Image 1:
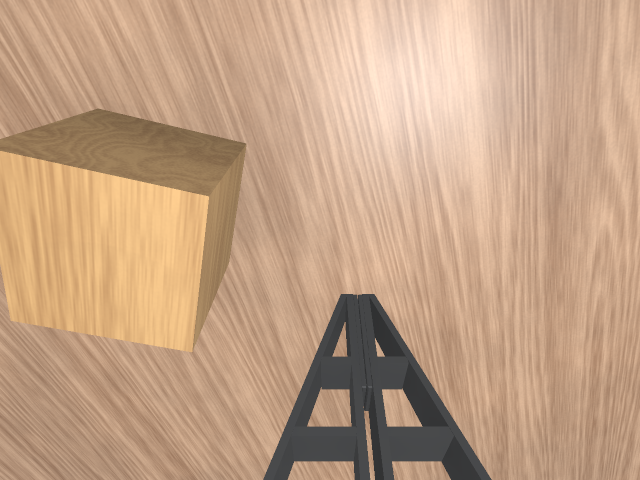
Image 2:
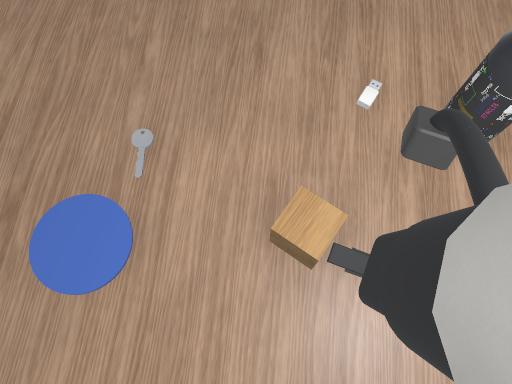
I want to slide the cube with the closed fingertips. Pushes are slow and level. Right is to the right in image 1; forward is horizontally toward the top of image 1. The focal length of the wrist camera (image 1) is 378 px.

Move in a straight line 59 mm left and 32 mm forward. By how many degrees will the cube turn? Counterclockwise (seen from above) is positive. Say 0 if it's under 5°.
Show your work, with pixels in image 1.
The push goes from (356, 307) to (125, 204).
In image 1, it goes mostly left.
The center of mass is at (142, 222). Projected to the push's height, it's at (120, 244).
The push's line passes above the center of mass.
Pushing left, above the center of mass, turns it counterclockwise.
Answer: 20

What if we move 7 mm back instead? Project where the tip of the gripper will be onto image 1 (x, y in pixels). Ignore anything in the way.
(355, 325)

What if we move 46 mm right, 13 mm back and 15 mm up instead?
(527, 382)
